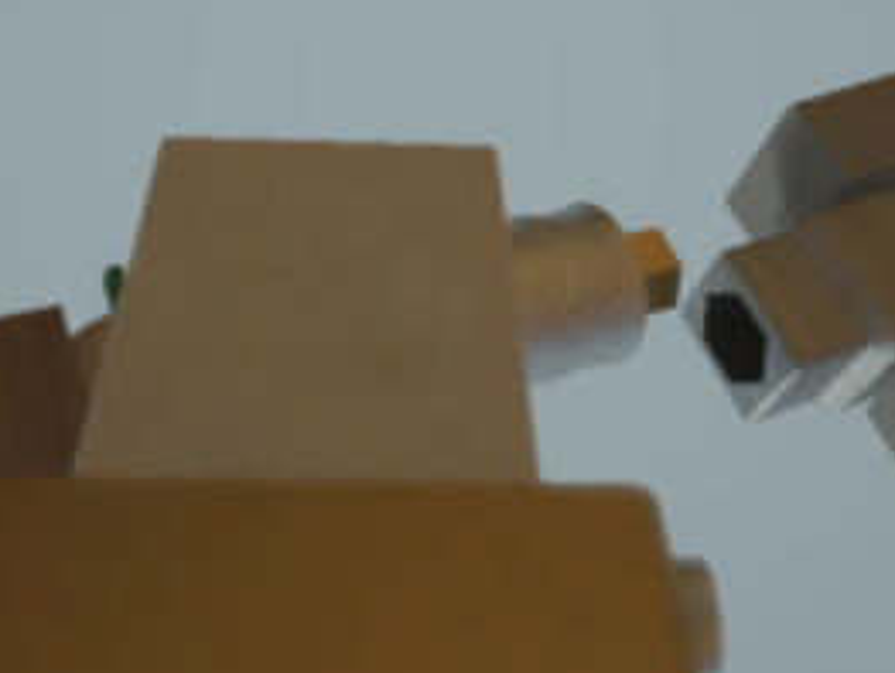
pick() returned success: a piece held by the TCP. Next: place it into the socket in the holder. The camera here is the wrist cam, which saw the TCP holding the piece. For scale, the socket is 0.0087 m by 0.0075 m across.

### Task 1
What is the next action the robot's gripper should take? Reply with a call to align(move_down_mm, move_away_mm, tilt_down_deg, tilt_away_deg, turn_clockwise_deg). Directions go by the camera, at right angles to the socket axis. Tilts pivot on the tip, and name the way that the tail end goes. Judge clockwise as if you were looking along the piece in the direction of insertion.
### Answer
align(7.2, -2.0, 2, 4, 0)
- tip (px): [655, 268]
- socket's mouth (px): [734, 338]
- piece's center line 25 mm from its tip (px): [386, 333]
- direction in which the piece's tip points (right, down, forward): [0.88, -0.12, 0.47]
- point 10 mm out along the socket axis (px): [633, 371]
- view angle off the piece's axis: 53 deg
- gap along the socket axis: 3.7 mm
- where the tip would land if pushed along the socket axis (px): [690, 257]
